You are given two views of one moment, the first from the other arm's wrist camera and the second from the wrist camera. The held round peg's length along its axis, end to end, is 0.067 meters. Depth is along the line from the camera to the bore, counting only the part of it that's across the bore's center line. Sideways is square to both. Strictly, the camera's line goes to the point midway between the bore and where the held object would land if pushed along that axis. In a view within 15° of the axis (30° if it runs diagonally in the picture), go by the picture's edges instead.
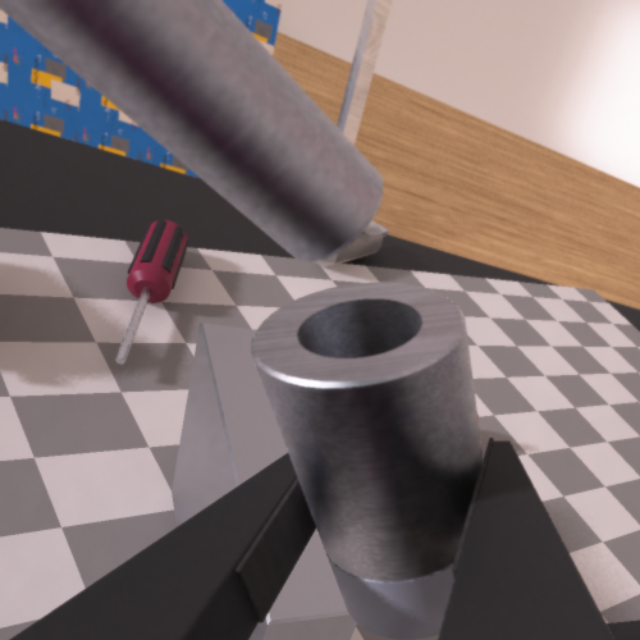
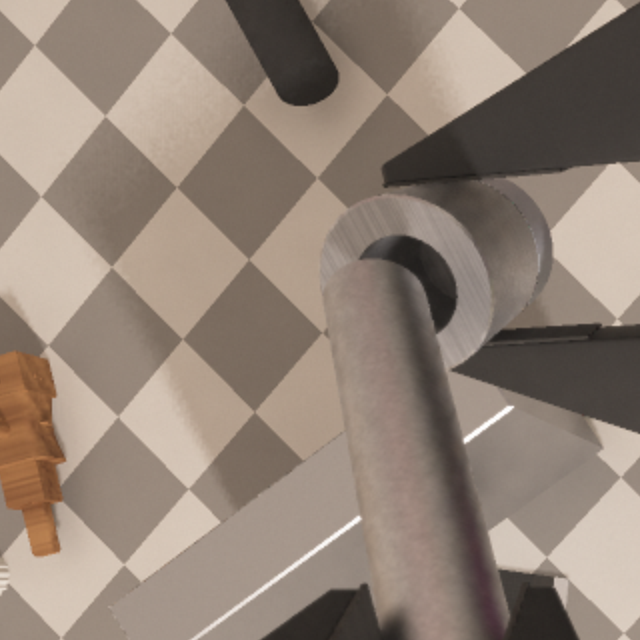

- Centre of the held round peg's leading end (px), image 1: (342, 219)
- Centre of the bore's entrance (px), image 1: (361, 326)
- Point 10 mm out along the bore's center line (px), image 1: (340, 243)
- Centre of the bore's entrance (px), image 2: (406, 288)
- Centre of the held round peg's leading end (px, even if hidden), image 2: (375, 298)
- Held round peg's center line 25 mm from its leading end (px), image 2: (404, 431)
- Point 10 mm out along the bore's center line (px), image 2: (382, 301)
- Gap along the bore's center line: 13 mm
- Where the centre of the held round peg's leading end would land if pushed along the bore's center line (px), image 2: (405, 282)
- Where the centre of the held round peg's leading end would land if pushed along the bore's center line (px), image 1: (367, 327)
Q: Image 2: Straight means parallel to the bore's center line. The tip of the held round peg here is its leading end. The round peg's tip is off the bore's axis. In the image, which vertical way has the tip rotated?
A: Up
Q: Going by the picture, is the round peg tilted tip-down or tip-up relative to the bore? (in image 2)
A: tip-up
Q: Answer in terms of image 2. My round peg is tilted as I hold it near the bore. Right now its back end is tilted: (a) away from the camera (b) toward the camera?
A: b
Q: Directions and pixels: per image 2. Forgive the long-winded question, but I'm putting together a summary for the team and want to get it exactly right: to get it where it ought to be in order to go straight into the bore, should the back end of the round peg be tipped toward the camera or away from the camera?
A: Away
